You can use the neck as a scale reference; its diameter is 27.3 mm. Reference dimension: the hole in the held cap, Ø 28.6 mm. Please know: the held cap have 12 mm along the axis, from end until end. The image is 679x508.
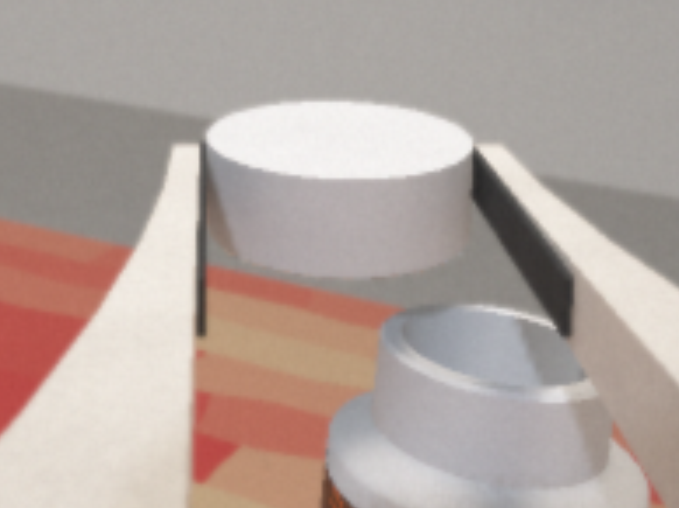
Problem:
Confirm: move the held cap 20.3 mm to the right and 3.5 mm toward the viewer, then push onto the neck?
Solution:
Not yet. Tilt the held cap's top 4° to the right and 5° away from the viewer, pivoting on its bottom. Then make that move, and push it straight on.
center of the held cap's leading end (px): (336, 226)
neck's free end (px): (497, 344)
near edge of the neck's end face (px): (501, 390)
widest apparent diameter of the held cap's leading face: 262 px
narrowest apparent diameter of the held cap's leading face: 96 px
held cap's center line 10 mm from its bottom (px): (338, 148)
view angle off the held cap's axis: 69°
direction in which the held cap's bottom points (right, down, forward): [0.00, 0.98, 0.17]
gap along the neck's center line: 10.2 mm
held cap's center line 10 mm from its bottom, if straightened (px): (344, 147)
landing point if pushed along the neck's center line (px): (328, 307)
